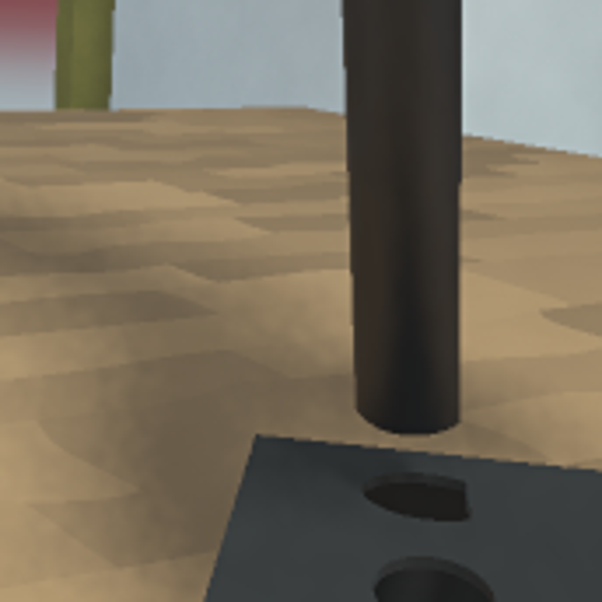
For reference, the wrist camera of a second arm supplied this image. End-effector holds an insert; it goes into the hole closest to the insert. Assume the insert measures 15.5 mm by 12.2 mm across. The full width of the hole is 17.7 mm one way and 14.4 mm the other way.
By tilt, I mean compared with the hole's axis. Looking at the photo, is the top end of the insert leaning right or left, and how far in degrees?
Left, 5°

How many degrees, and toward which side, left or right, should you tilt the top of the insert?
5 degrees, right

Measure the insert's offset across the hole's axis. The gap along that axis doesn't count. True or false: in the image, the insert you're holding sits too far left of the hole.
True

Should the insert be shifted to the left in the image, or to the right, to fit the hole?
It should be shifted to the right.

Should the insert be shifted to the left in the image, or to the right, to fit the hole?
It should be shifted to the right.

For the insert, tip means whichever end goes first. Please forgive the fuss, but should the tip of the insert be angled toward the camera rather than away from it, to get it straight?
Yes

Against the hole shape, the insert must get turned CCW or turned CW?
CW

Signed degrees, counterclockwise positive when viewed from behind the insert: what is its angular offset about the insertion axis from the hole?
+17
